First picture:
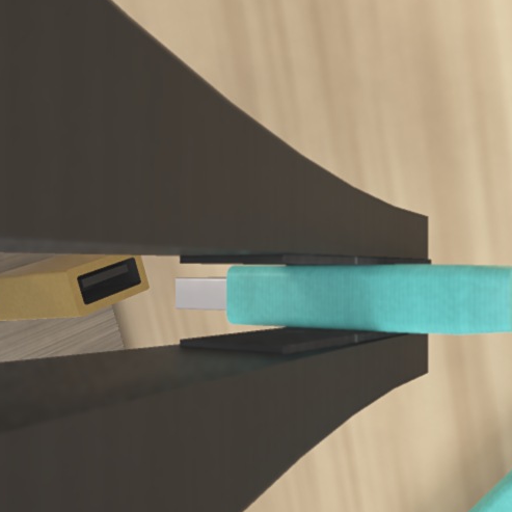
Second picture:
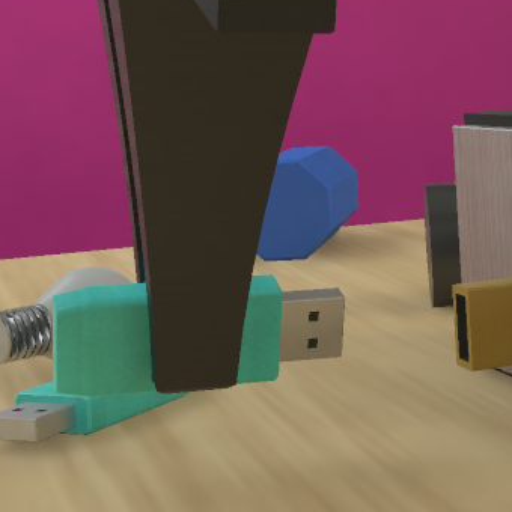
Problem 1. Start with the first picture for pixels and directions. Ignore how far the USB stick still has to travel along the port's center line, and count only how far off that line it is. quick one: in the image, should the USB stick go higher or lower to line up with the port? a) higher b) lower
a
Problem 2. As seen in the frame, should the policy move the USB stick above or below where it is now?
Above
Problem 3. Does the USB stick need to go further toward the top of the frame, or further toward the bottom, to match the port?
Further toward the top
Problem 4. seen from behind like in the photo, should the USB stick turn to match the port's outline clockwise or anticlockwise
anticlockwise
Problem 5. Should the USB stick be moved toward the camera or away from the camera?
away from the camera
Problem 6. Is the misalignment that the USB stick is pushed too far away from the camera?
No
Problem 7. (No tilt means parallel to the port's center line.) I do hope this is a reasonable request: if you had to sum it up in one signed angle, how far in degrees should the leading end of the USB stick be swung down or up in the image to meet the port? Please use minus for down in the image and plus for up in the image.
-4°
